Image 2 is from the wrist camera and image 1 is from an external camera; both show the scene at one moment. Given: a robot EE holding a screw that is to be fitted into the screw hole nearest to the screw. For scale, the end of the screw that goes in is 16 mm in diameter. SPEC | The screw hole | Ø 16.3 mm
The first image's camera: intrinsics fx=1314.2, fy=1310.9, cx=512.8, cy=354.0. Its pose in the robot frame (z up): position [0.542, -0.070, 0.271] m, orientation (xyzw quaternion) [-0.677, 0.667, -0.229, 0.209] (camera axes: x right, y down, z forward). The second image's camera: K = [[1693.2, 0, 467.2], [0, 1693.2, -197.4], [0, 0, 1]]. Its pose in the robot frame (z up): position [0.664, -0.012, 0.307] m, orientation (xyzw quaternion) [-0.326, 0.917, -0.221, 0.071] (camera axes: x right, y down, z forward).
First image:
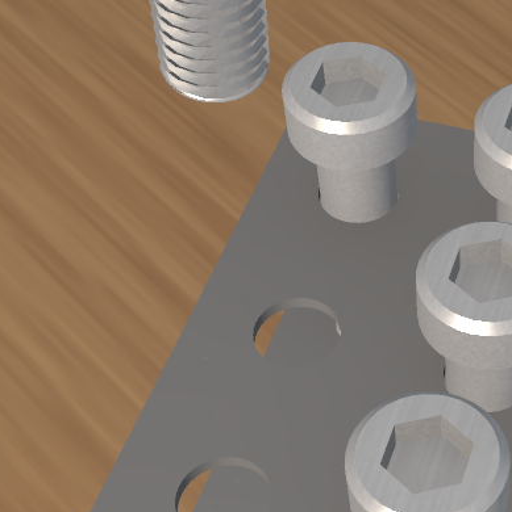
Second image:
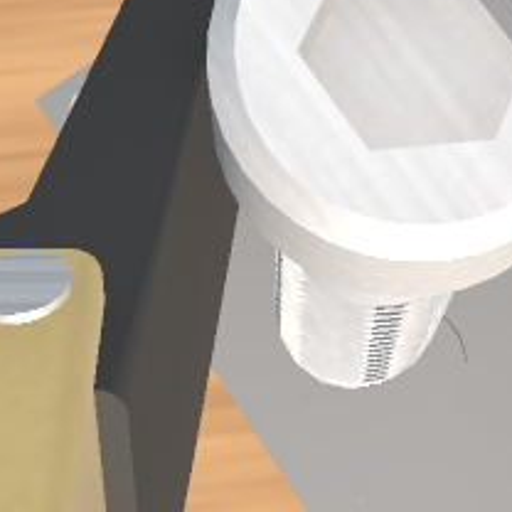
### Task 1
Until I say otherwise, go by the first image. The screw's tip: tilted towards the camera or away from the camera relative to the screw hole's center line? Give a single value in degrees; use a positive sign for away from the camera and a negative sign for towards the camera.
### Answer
4
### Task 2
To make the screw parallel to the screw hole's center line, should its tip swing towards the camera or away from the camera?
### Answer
Towards
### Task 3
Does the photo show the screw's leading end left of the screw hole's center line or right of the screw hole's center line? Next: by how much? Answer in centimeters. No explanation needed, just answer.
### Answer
Left, 0.52 cm
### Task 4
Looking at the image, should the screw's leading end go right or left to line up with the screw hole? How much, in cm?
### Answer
Right, 0.52 cm
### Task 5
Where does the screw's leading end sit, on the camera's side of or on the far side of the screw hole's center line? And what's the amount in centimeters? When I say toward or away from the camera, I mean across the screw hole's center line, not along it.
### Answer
Far side, 0.14 cm
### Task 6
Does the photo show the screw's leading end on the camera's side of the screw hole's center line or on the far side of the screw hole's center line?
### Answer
Far side
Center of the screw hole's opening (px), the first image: (297, 332)
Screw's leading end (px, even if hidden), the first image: (215, 66)
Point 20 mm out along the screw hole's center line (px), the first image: (285, 263)
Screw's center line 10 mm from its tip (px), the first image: (209, 15)
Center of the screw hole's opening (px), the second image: (404, 364)
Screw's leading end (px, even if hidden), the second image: (356, 305)
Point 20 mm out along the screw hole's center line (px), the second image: (401, 339)
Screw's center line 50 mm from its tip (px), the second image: (391, 159)
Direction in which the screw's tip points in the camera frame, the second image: [-0.11, 0.47, 0.88]
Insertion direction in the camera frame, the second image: [-0.01, 0.45, 0.89]
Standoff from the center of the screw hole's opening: 6.49 cm
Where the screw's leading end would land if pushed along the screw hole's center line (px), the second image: (378, 397)
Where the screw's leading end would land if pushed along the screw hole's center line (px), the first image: (268, 331)
